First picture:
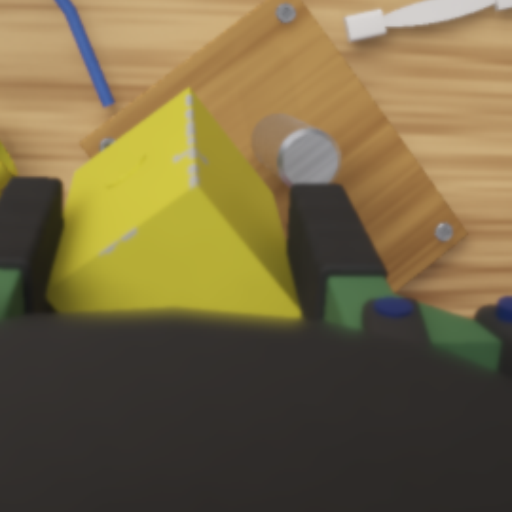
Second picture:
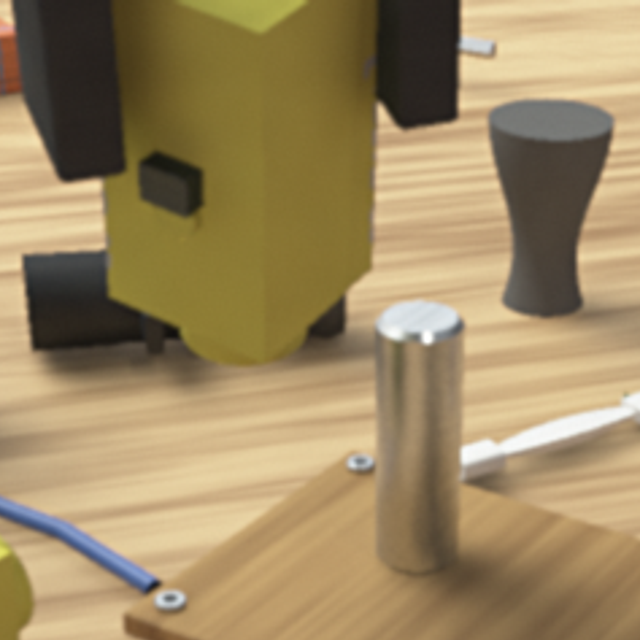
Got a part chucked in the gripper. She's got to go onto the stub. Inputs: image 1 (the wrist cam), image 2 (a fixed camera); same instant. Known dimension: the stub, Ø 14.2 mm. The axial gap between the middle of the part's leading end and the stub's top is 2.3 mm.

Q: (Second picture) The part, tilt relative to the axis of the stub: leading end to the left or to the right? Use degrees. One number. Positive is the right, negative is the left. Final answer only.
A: -1
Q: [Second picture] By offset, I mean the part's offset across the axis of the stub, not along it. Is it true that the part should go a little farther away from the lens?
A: Yes
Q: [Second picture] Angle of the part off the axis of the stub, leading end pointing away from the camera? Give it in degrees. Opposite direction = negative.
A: 13
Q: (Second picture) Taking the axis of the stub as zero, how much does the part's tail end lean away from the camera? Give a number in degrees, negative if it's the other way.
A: -13
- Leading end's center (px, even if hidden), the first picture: [174, 167]
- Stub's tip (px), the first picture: [310, 161]
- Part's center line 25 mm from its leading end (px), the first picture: [174, 215]
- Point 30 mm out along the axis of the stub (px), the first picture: [342, 182]
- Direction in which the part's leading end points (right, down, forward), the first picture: [-0.09, -0.33, 0.94]
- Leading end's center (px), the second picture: [243, 329]
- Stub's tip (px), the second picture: [420, 316]
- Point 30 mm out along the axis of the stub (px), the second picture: [423, 131]
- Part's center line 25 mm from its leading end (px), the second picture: [241, 188]
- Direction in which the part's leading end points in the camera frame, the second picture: [-0.07, 0.70, 0.71]
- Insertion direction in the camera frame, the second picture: [-0.03, 0.84, 0.55]
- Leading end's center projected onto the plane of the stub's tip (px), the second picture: [244, 343]
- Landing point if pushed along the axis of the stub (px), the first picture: [173, 166]
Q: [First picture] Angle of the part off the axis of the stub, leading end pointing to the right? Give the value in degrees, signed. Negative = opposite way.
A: 3
